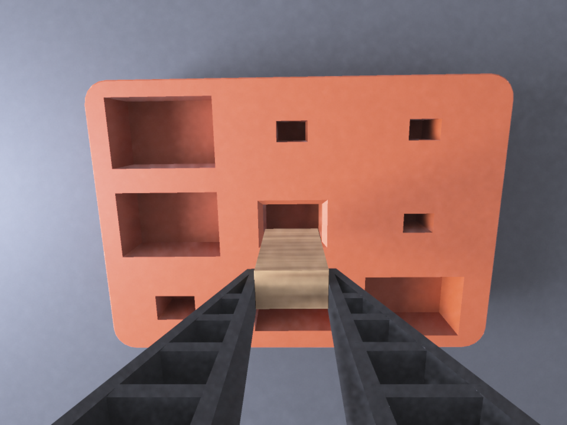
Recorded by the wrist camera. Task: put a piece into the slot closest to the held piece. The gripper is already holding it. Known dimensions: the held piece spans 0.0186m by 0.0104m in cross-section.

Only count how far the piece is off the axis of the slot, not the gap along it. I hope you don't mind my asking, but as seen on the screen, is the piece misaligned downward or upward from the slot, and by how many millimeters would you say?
Downward, 1.7 mm
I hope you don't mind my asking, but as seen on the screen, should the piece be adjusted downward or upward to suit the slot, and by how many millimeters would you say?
Upward, 1.7 mm
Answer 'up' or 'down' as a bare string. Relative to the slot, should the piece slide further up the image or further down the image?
up
